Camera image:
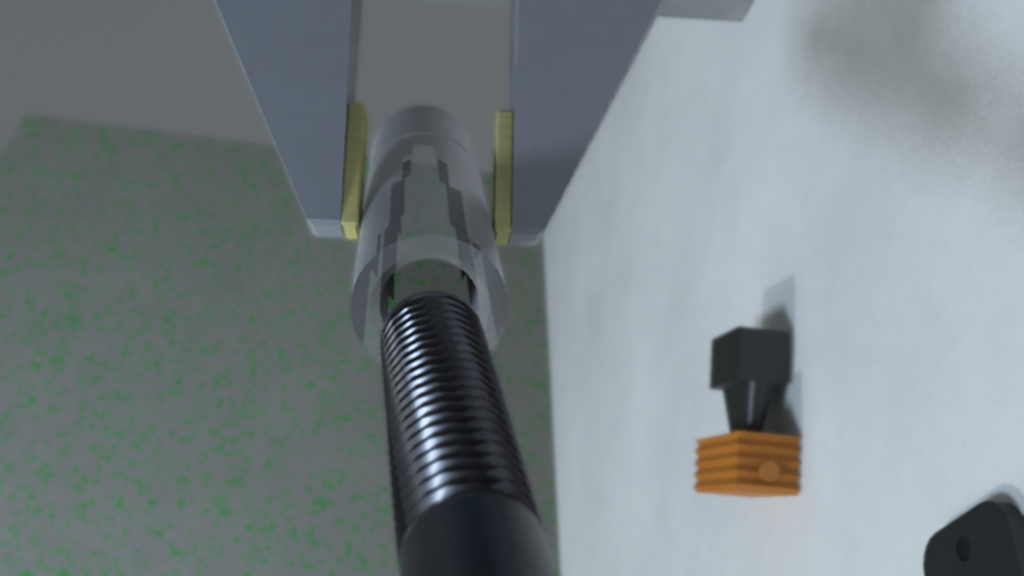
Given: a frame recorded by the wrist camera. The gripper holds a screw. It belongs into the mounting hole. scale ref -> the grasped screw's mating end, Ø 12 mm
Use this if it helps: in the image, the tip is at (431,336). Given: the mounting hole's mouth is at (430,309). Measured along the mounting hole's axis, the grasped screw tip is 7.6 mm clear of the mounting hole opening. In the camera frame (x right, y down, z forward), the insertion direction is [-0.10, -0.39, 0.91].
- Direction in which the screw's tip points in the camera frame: [-0.16, -0.39, 0.91]
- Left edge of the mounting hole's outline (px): (379,311)
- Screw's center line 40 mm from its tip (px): (472,551)
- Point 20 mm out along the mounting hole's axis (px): (433,387)
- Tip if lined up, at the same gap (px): (431,335)
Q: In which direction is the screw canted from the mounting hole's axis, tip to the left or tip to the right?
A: Left
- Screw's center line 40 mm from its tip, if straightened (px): (441,554)
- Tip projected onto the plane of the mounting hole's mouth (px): (430,309)
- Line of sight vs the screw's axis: 25°
